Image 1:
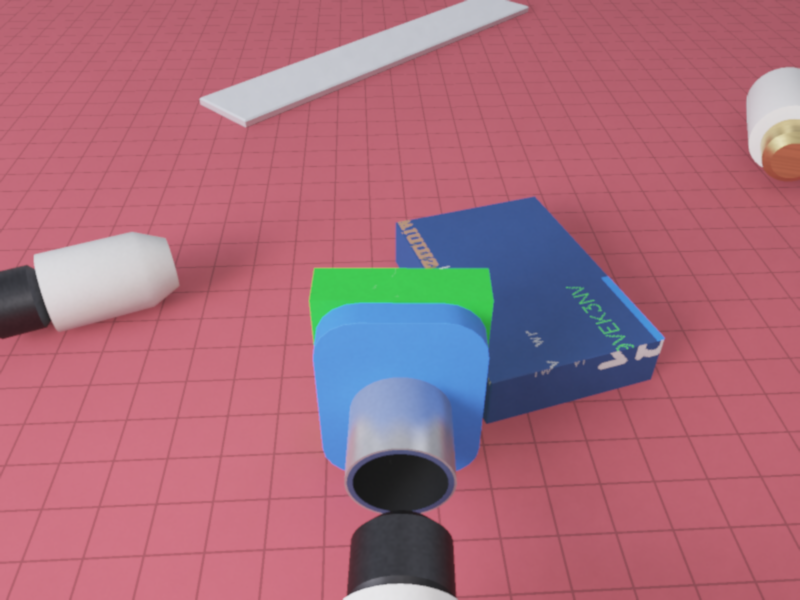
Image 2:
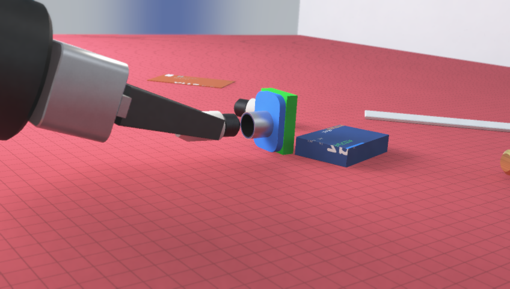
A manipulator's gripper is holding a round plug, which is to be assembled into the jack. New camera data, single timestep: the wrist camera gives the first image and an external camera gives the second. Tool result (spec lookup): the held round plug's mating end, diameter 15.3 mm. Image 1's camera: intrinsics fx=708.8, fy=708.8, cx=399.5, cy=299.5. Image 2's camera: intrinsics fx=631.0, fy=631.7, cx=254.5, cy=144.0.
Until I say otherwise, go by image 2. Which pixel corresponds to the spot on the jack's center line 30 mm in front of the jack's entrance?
(208, 128)

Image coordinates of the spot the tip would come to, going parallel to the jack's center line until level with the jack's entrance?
(247, 123)

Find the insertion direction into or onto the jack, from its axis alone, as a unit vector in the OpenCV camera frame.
[0.83, -0.09, 0.55]

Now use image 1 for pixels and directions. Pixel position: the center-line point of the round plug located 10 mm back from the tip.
(401, 594)

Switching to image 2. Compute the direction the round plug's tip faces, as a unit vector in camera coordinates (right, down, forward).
[0.83, -0.05, 0.56]

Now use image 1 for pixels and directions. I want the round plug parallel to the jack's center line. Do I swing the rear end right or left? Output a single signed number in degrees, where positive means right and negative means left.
0

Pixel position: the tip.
(402, 531)

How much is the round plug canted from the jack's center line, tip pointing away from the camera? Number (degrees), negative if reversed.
2

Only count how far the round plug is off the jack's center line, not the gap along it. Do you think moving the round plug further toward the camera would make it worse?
Yes

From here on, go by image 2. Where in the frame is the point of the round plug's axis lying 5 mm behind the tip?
(229, 125)

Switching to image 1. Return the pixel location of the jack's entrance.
(400, 483)

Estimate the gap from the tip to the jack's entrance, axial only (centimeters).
0.9

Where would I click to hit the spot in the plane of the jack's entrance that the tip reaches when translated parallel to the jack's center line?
(402, 479)

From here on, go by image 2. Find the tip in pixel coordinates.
(235, 124)

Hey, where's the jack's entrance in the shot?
(247, 125)
